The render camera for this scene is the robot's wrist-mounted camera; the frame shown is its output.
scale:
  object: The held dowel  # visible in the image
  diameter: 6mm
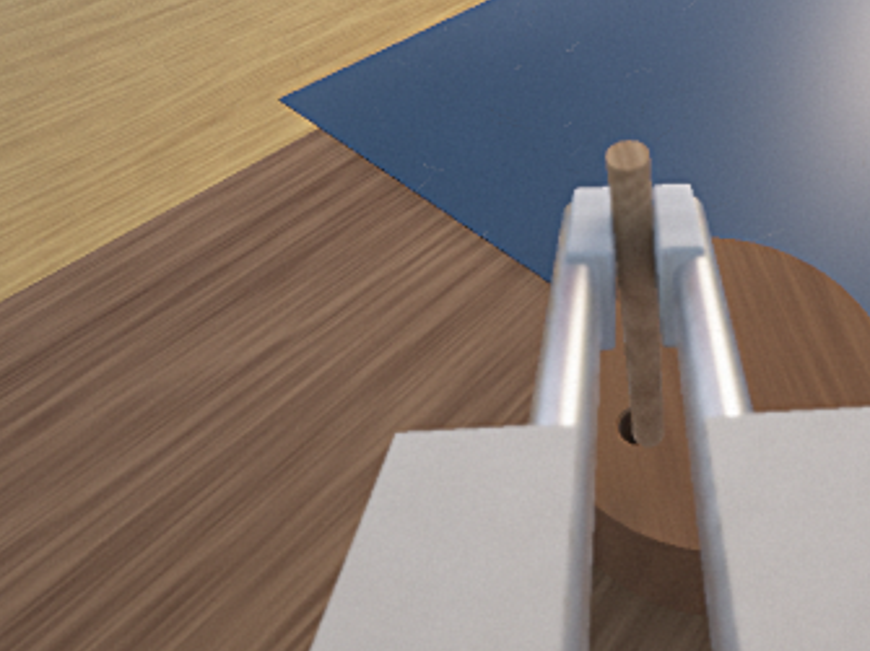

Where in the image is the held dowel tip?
[648, 431]

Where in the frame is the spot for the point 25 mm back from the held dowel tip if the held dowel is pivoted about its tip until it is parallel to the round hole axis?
[646, 344]

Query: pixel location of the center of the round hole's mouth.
[636, 425]

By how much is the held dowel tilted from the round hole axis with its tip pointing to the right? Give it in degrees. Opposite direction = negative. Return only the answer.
2

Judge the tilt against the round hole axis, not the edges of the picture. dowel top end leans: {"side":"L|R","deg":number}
{"side":"L","deg":2}

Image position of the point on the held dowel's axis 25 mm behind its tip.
[642, 351]

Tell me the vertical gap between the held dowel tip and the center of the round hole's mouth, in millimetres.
6.8

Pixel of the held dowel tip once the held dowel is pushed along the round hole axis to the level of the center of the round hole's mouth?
[649, 452]

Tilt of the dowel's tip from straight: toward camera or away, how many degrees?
Away, 3°

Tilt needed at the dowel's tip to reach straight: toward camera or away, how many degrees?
Toward, 3°

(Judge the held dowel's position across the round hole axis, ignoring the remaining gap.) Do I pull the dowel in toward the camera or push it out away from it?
Push it out away from the camera, 5.8 mm.

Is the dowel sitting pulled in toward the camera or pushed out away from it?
Pulled in toward the camera, 5.8 mm.

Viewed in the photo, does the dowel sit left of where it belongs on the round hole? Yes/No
No
